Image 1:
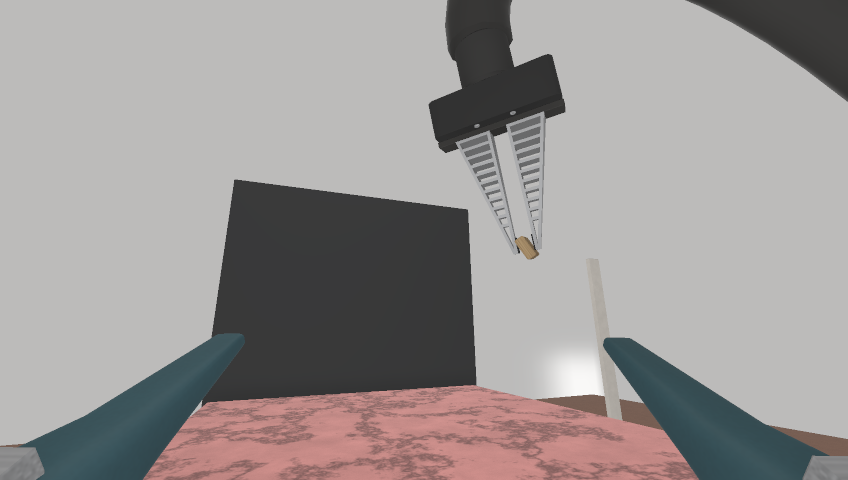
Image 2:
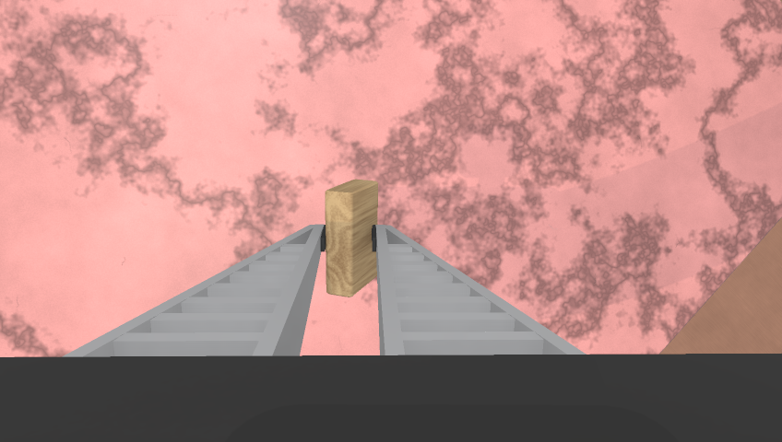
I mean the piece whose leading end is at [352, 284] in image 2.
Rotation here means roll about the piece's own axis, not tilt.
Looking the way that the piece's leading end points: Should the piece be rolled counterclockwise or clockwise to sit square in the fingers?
Counterclockwise
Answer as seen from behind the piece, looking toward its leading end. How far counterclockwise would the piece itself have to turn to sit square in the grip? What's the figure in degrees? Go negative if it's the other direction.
23
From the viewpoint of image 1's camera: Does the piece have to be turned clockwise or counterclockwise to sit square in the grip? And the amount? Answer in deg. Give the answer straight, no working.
Clockwise, 23°
